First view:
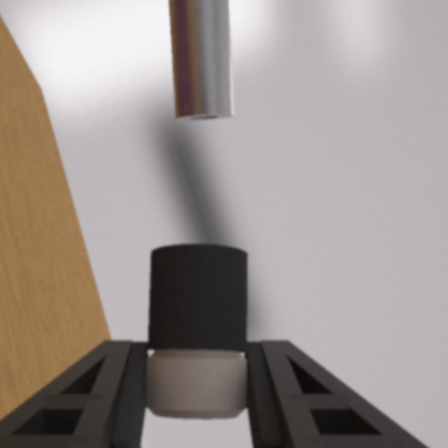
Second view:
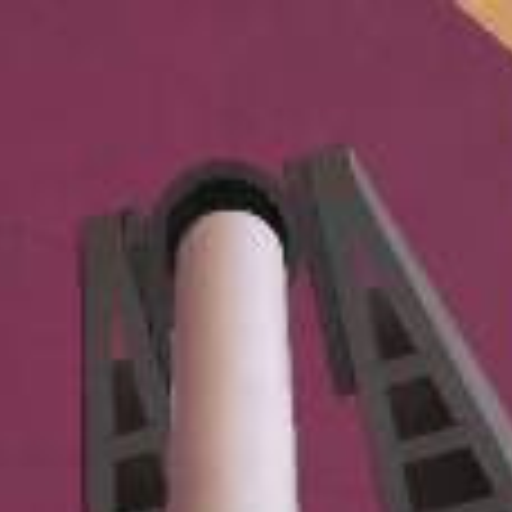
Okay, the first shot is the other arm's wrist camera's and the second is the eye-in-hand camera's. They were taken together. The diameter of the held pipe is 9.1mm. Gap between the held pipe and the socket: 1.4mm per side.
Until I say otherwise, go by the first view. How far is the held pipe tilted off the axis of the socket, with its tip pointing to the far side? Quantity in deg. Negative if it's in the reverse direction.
20
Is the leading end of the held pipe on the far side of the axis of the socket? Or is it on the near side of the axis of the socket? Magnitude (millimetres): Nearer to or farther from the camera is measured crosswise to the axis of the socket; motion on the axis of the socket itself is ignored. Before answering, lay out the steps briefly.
Tip at (204, 117), socket at (199, 254)
Gap along the axis ≈ 21.2 mm
Pushed straight in, it lands at (201, 252)
Its miss has a component of 2.1 px to the near side
Scale that way ≈ 1.38 px/mm
Offset = 2.1 / 1.38 = 1.5 mm
Answer: 1.5 mm to the near side
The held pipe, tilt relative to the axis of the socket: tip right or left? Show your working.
Tip at (204, 117)
10 mm back along its center line: (201, 48)
If it were straight, that would be at (206, 57)
The difference has a component of 5.1 px left
At about 6.51 px/mm, that's 5.1 / 6.51 = 0.8 mm
Its rear end leans asin(0.8 / 10) = 5° that way, so its tip points right
Answer: right
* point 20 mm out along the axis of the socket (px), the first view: (202, 129)
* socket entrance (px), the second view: (224, 245)
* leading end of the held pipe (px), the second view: (230, 264)
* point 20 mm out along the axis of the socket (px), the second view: (221, 246)
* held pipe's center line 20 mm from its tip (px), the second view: (230, 367)
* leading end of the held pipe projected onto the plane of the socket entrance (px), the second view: (232, 261)
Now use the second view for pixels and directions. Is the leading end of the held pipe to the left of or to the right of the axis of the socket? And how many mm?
0.7 mm right
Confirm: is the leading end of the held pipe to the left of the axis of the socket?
no
